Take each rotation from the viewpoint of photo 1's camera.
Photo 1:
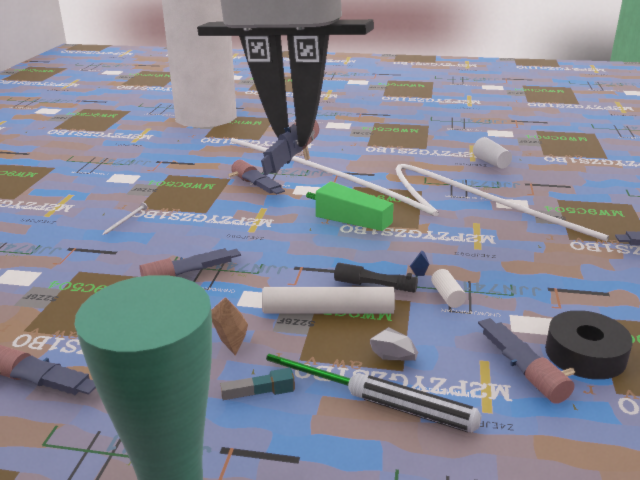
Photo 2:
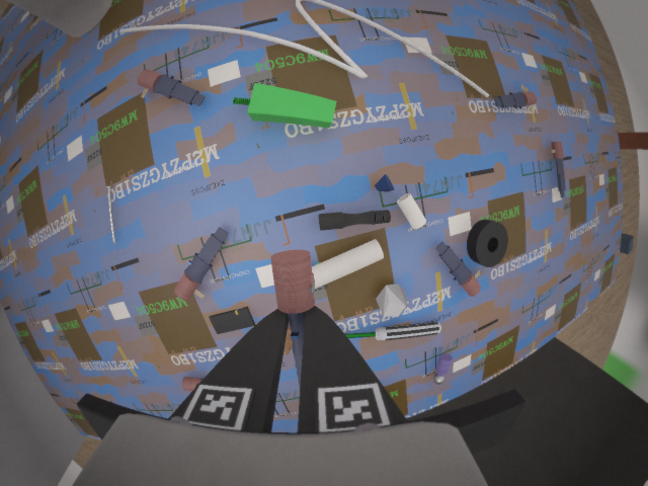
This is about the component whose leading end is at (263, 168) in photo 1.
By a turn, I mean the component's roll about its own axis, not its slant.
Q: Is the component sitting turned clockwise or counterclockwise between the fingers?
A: counterclockwise
